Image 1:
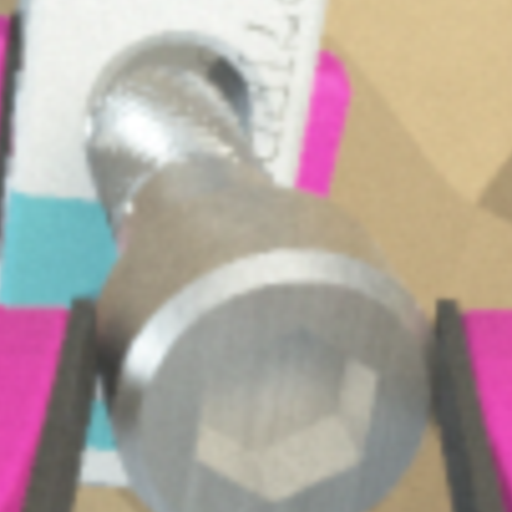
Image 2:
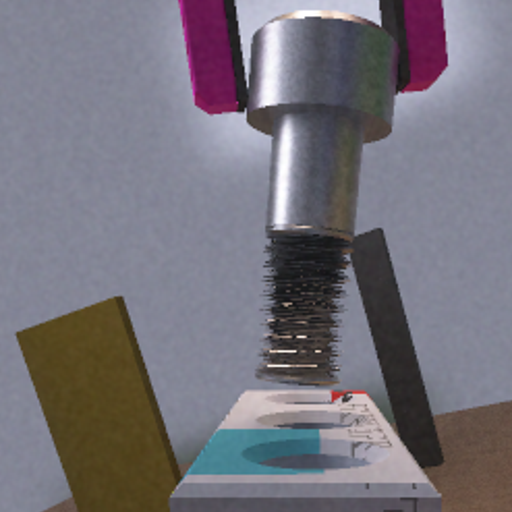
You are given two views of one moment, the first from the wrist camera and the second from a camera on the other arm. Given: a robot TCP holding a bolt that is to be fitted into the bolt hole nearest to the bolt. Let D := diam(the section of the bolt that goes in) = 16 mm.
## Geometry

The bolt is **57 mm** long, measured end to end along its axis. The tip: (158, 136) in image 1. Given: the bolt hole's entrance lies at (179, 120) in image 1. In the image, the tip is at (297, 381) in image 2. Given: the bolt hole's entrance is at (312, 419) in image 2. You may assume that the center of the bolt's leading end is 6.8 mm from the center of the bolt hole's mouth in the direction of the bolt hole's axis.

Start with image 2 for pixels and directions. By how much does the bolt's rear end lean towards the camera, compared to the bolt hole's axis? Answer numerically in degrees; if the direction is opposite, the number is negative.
-1
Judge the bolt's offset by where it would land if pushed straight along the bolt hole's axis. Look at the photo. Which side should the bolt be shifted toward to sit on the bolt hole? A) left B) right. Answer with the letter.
B
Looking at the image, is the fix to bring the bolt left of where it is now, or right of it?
The fix is to bring it right.
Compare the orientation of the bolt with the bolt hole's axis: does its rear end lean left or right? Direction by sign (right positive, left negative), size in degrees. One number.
+5
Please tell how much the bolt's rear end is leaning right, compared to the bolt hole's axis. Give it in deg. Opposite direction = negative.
+5
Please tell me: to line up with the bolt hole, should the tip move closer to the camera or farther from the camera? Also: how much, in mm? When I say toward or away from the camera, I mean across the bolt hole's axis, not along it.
closer, 0.6 mm
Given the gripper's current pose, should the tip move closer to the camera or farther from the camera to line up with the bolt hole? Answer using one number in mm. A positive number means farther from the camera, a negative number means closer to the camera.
-0.6
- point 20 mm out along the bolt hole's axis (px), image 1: (195, 194)
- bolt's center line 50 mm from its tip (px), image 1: (264, 366)
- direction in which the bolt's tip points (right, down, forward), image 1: [-0.22, -0.33, 0.92]
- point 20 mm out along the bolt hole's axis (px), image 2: (312, 306)
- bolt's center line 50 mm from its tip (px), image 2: (322, 86)
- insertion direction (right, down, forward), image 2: [0.01, 0.99, 0.16]
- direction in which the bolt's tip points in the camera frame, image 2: [-0.08, 0.99, 0.14]
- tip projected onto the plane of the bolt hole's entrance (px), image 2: (297, 418)
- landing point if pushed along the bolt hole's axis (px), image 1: (154, 112)
